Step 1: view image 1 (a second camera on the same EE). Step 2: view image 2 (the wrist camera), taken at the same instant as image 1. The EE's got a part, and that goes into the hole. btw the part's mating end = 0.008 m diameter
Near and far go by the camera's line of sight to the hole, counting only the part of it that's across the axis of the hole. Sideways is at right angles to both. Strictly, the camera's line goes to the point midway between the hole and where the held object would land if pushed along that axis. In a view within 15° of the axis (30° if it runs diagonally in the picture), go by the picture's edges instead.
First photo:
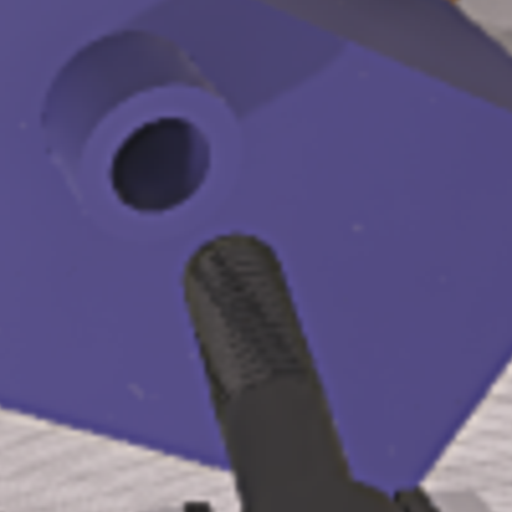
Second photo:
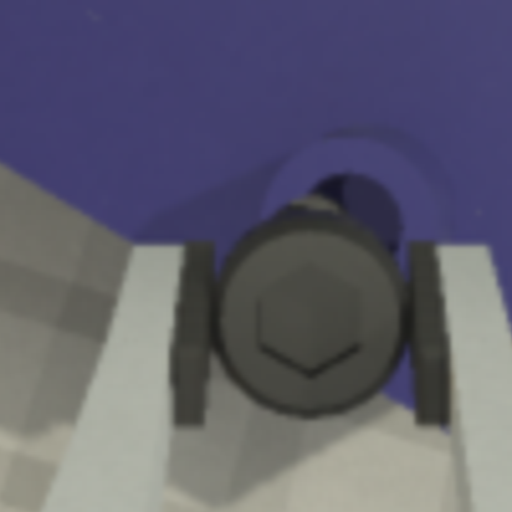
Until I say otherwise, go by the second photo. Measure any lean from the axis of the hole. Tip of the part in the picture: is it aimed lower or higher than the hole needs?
lower
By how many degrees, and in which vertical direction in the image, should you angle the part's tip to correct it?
2° up
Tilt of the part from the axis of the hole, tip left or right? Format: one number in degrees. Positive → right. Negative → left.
-11
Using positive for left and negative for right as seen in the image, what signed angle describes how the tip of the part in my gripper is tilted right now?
11°
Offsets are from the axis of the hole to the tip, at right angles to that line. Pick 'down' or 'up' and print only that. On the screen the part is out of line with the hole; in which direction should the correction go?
down
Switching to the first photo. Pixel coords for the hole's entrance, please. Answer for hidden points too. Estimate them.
(160, 165)
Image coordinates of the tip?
(230, 273)
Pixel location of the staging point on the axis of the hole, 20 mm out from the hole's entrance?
(245, 286)
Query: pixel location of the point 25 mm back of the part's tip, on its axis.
(292, 480)
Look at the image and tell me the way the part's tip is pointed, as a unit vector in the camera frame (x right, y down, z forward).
[-0.06, -0.65, 0.76]
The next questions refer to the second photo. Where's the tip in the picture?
(311, 247)
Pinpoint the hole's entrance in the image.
(349, 226)
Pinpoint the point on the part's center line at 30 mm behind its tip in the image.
(310, 301)
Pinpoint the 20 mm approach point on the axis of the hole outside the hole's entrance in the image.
(302, 262)
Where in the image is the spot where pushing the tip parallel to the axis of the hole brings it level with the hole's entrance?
(349, 218)
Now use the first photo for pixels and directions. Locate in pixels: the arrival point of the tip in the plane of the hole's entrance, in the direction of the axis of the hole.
(160, 172)
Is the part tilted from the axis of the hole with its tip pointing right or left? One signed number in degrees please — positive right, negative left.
10
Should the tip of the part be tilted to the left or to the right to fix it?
The tip should be tilted to the left.
